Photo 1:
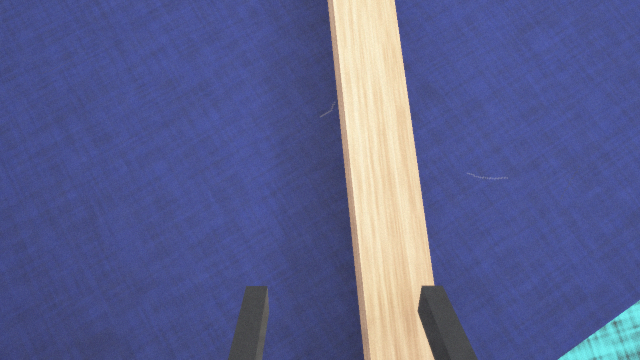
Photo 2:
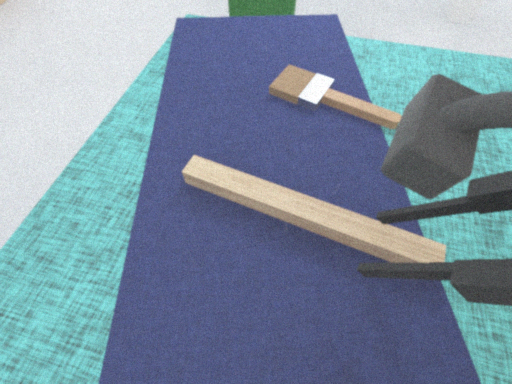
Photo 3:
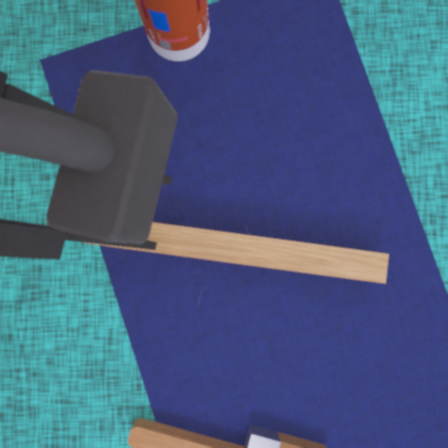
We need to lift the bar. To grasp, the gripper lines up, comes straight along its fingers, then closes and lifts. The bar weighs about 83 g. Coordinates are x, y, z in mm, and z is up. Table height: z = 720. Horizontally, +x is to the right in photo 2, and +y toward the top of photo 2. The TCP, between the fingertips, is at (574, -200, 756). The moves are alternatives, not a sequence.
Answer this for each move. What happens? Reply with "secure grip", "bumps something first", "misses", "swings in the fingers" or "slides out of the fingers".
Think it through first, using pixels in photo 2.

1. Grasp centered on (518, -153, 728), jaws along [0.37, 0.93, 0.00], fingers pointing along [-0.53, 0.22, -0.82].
Open fingertips: (289, 230) and (303, 192)
Their height above the table: 8 mm
Way in: clear.
The fingers overlap it by 19 mm from their tips.
Width at the pads: 25 mm
Once gripped, the pads press on it head-on.
Weight: about 83 g
Center of mass: (301, 210)
The pads can hold that.
Answer: secure grip

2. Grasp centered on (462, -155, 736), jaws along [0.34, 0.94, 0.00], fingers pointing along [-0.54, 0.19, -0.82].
Open fingertips: (232, 228) and (249, 190)
Their height above the table: 16 mm
Way in: a finger hits the bar at (259, 185).
Answer: bumps something first

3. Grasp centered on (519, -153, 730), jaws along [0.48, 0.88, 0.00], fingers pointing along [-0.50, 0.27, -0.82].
Open fingertips: (287, 228) and (306, 192)
Their height above the table: 10 mm
Way in: clear.
The fingers overlap it by 16 mm from their tips.
Width at the pads: 26 mm
Once gripped, the pads press on it about 5° from head-on.
Weight: about 83 g
Center of mass: (301, 210)
The pads can hold that.
Answer: secure grip

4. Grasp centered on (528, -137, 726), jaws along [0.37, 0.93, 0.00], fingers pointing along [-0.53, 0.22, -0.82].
Open fingertips: (297, 216) and (310, 181)
Their height above the table: 6 mm
Way in: a finger hits the bar at (315, 214).
Answer: bumps something first

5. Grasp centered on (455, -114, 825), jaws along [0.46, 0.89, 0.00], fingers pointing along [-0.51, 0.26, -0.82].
Open fingertips: (214, 128) and (243, 93)
Their height above the table: 105 mm
Way in: clear.
Between the pads: nothing. They close 99 mm short of it.
Answer: misses
